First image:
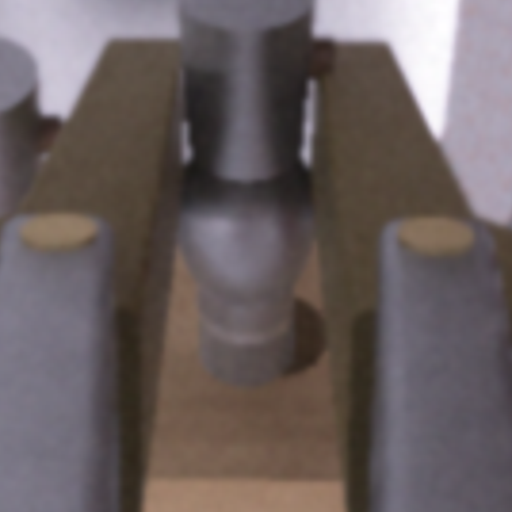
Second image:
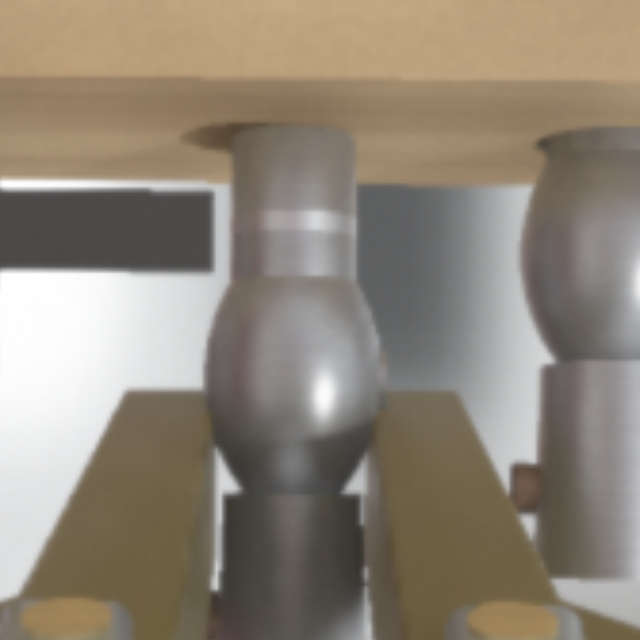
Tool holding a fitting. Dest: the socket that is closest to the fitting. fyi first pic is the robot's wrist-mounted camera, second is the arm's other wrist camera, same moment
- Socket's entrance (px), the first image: [277, 332]
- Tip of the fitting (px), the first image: [246, 353]
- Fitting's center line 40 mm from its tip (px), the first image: [246, 36]
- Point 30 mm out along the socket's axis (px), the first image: [284, 118]
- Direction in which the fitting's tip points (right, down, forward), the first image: [0.00, 0.82, 0.57]
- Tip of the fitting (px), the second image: [293, 136]
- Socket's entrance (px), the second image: [252, 140]
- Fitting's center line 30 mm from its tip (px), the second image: [292, 518]
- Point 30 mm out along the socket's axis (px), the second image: [247, 513]
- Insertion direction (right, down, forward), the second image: [0.01, -1.00, 0.08]
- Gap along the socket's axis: 0.4 mm
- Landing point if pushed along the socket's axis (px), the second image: [293, 131]
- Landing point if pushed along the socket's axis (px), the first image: [246, 355]
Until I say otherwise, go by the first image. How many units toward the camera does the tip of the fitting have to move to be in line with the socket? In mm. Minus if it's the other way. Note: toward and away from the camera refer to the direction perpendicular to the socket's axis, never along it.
-3.3
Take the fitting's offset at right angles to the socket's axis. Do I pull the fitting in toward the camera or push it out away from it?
Push it out away from the camera, 3.3 mm.
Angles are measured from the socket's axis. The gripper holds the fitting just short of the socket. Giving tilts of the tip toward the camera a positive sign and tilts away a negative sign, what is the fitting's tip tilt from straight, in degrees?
+3°
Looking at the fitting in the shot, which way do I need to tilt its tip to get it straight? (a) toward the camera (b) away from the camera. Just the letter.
b
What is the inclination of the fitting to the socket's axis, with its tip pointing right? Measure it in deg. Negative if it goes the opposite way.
0
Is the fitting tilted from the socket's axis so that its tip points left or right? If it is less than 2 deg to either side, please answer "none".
none
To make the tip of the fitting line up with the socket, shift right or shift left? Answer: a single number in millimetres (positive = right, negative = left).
3.3
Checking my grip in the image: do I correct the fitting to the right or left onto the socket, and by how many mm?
Right, 3.3 mm
